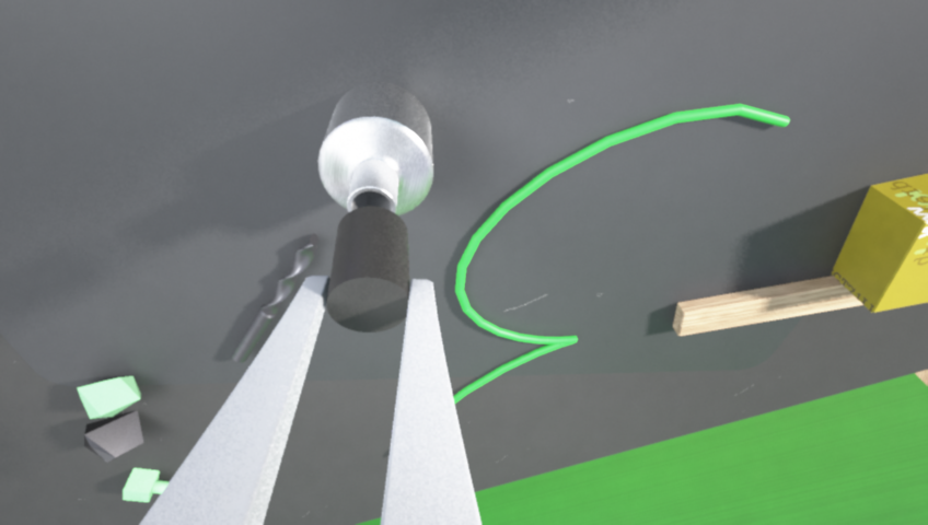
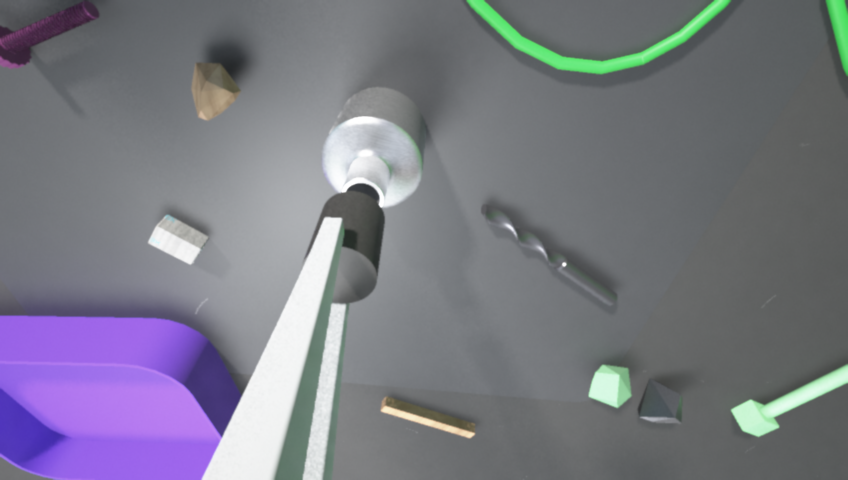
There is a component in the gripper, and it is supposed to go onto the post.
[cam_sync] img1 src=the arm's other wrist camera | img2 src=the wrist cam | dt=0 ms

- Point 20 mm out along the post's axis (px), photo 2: (351,235)
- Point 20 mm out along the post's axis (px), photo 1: (366,250)
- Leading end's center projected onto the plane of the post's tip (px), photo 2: (360,194)
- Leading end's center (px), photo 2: (353,218)
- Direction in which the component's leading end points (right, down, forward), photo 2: [0.00, -0.60, 0.80]
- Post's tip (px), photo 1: (371,208)
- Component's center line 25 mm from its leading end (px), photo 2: (340,272)
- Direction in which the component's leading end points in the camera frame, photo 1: [-0.11, -0.68, 0.72]
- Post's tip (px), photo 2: (362,198)
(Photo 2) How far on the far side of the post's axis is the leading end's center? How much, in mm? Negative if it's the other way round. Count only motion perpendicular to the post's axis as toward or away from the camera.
-1.2
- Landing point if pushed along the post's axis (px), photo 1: (376,207)
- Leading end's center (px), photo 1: (373,234)
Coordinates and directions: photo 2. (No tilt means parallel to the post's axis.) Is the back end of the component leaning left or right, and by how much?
Right, 2°
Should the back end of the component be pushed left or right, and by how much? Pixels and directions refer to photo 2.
Left, 2°
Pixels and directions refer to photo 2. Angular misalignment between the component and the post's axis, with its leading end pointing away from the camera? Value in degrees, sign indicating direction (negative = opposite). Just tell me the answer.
3
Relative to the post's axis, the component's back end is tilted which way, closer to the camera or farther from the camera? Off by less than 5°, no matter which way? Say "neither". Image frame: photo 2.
neither
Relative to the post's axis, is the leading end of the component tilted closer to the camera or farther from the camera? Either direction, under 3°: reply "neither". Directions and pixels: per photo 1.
neither
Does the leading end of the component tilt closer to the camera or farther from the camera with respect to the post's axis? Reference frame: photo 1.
Closer
